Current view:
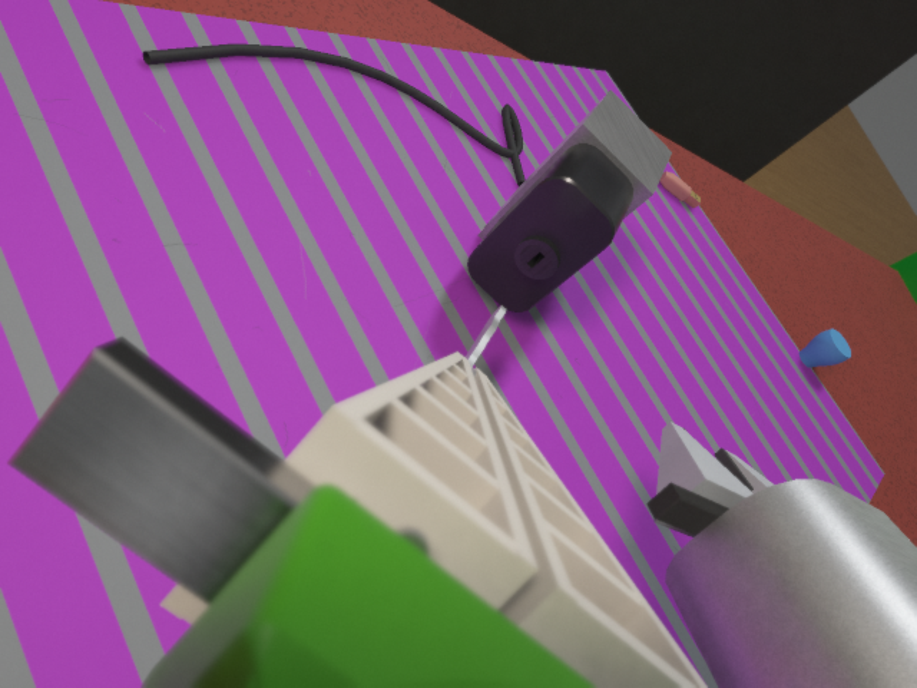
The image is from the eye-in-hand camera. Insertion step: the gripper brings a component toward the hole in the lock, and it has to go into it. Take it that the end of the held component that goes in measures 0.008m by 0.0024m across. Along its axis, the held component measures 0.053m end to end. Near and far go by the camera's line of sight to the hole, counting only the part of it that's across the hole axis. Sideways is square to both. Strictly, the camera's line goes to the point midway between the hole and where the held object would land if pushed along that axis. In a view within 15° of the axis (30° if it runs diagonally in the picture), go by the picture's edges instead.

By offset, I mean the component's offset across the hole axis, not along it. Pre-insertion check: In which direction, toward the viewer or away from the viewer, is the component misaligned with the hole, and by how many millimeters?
Toward the viewer, 1.8 mm

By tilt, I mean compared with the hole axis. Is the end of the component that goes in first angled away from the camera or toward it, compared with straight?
toward
